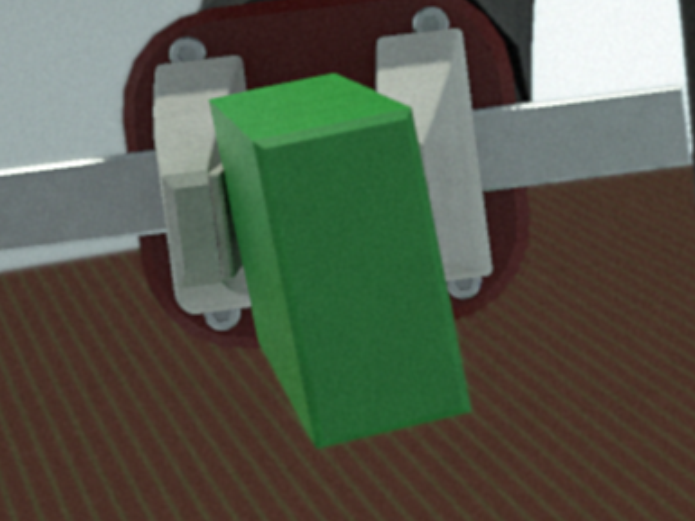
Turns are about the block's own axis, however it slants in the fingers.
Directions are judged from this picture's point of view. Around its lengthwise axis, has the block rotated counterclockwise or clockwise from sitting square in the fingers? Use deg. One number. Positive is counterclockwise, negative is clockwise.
4
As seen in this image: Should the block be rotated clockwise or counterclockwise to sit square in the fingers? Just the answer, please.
clockwise
